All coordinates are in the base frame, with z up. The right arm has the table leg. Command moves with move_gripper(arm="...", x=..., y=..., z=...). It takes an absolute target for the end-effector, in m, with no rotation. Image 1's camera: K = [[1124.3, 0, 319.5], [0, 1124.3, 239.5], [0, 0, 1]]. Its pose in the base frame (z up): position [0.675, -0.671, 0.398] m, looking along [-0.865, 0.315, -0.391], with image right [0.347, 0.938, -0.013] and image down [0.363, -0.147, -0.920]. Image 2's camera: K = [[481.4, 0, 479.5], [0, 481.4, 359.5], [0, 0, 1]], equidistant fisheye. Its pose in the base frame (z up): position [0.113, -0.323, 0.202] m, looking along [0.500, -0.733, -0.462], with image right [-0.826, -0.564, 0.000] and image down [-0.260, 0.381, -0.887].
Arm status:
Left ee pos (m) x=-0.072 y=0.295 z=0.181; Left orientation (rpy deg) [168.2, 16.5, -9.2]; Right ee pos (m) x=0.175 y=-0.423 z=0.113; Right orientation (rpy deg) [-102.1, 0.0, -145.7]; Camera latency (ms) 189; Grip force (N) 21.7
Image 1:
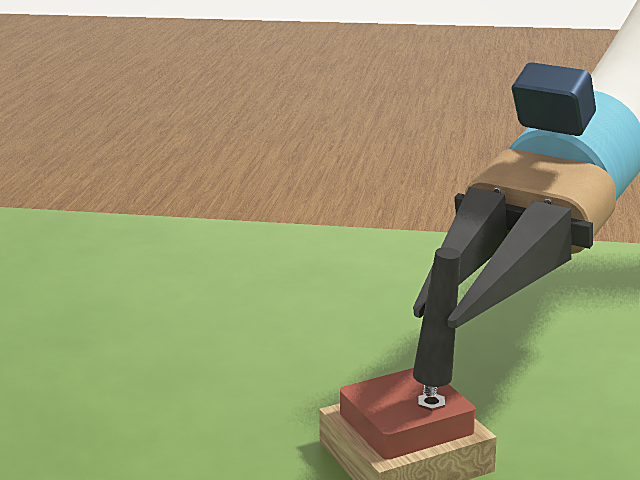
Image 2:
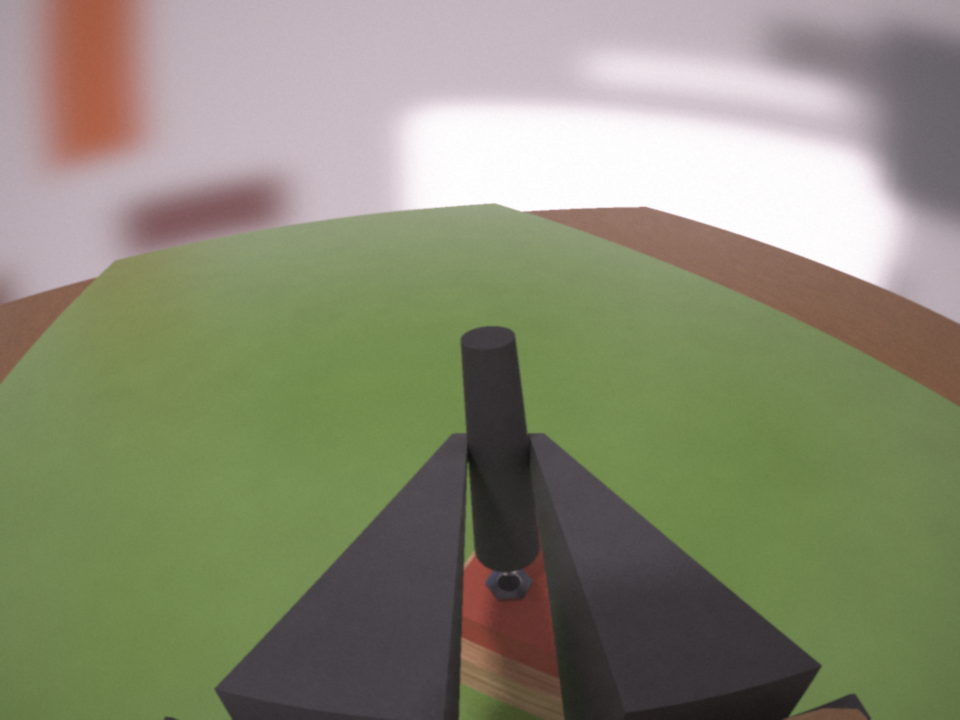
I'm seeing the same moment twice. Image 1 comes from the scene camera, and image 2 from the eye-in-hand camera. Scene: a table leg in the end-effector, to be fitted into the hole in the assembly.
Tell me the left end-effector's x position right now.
-0.072
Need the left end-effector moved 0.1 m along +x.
move_gripper(arm="left", x=0.028, y=0.295, z=0.181)
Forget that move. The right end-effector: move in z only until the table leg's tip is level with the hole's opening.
move_gripper(arm="right", x=0.175, y=-0.423, z=0.107)
